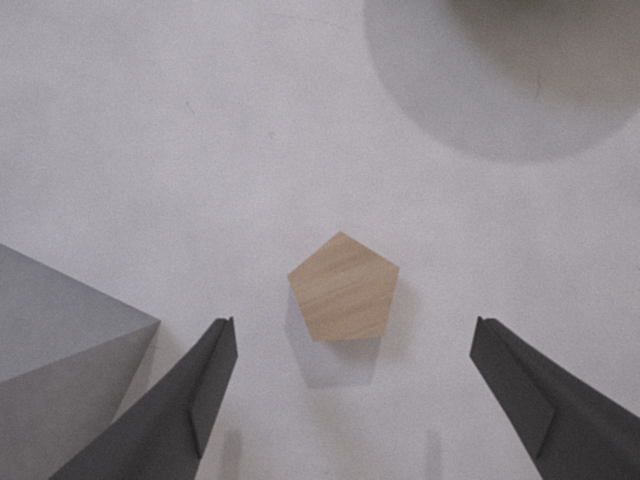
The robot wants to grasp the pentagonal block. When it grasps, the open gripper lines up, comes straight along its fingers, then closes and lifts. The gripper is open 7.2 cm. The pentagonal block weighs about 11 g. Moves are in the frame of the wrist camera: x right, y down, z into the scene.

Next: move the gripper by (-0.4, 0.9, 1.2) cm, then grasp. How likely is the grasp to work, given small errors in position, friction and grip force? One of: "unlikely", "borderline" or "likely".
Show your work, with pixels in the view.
Open fingertips: (235, 351) and (444, 351)
Their height above the table: 2.1 cm
Way in: clear.
Between the pads: nothing. They close 0.5 cm short of it.
Answer: unlikely

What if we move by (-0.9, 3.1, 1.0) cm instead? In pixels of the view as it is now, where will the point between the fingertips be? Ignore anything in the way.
(323, 418)

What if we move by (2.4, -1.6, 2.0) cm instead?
(413, 275)
